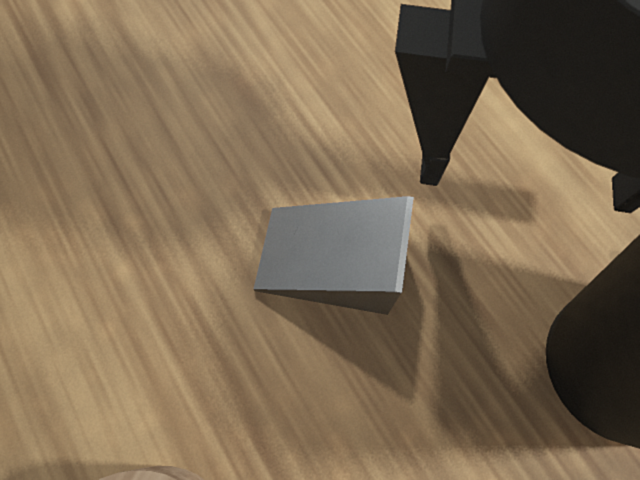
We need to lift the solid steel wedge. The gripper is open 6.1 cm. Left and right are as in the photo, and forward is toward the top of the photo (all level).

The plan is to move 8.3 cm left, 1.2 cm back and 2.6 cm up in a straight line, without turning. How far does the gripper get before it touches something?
All the way
